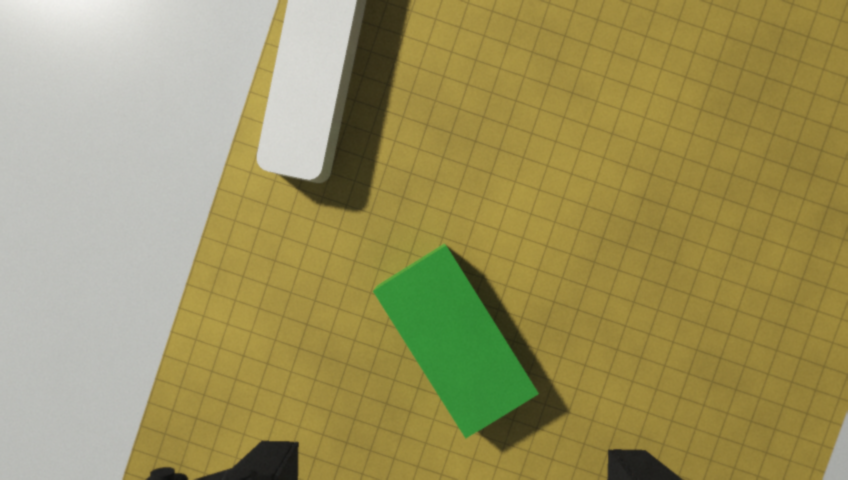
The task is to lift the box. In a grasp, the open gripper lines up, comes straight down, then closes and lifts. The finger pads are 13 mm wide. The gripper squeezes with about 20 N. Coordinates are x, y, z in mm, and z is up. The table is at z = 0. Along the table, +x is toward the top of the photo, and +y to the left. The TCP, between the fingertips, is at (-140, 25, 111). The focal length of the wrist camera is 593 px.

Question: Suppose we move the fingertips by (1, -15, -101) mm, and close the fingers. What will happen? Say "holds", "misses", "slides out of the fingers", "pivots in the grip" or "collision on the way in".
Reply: holds

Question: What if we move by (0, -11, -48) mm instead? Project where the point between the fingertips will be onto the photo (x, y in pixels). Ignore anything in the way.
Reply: (479, 408)

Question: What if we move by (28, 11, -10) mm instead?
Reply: (409, 346)

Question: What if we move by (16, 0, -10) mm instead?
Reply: (451, 391)
